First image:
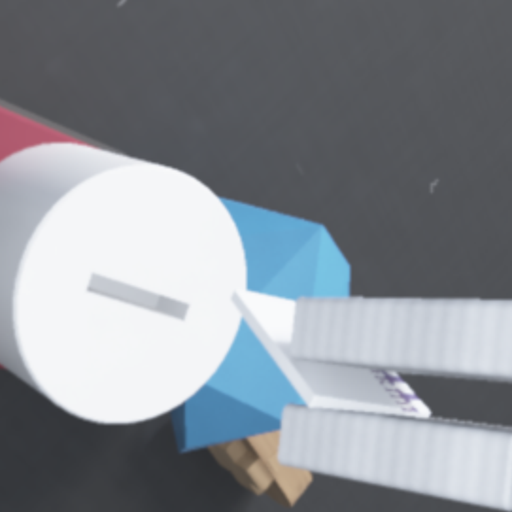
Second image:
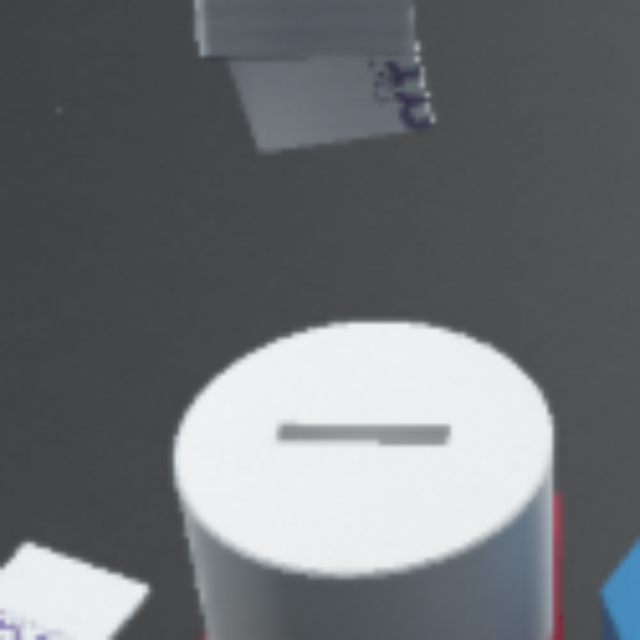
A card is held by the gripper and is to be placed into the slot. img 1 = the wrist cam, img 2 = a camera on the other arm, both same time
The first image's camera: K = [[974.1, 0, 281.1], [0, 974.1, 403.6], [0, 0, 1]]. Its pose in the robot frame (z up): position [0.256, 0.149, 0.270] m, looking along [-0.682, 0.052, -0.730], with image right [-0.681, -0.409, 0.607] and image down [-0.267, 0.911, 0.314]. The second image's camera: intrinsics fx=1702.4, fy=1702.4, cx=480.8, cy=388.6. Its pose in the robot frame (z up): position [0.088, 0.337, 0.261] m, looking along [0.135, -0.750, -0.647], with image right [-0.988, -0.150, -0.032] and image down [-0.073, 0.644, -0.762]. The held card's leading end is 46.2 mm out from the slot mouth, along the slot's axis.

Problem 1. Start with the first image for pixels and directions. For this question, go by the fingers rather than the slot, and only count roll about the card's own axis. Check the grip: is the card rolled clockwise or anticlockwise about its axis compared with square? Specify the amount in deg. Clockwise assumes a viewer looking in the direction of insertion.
Clockwise, 2.6°

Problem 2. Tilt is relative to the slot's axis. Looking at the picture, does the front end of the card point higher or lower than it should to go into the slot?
higher

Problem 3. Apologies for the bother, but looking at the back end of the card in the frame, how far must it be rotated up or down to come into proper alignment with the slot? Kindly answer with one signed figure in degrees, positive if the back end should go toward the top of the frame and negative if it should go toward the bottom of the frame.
+19.2°

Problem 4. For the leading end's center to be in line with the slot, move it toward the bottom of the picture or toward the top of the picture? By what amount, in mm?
Down, 10.1 mm

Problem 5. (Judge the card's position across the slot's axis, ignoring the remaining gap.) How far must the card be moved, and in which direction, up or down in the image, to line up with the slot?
10.1 mm down

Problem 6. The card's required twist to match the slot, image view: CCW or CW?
CW

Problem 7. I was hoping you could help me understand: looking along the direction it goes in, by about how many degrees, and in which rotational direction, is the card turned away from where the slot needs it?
7.3° counterclockwise
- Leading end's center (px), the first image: (287, 305)
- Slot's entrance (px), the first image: (140, 297)
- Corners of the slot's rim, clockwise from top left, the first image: (91, 271), (190, 303), (184, 321), (85, 291)
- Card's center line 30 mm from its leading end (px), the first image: (366, 403)
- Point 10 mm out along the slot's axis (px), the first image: (164, 309)
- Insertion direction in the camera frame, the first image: [-0.61, -0.31, 0.73]
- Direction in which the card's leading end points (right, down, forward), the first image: [-0.42, -0.59, 0.69]
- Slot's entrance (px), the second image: (362, 434)
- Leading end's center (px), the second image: (345, 135)
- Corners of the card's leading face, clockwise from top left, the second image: (259, 141), (431, 116), (432, 128), (260, 153)
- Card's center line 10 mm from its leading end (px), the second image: (332, 87)
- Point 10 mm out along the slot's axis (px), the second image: (357, 383)
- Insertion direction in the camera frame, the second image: [0.03, 0.76, 0.65]
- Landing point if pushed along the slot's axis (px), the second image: (370, 390)
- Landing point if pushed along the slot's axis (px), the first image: (156, 253)

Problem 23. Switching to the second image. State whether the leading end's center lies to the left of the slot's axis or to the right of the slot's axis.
Right

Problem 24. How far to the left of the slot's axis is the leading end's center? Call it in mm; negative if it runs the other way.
-1.9
